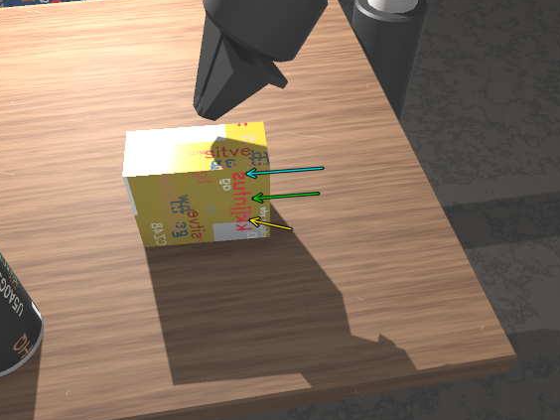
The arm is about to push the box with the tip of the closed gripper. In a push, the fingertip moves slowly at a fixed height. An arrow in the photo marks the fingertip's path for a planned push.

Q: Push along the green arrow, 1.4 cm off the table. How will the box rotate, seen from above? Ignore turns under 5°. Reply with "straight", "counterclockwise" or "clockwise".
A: straight
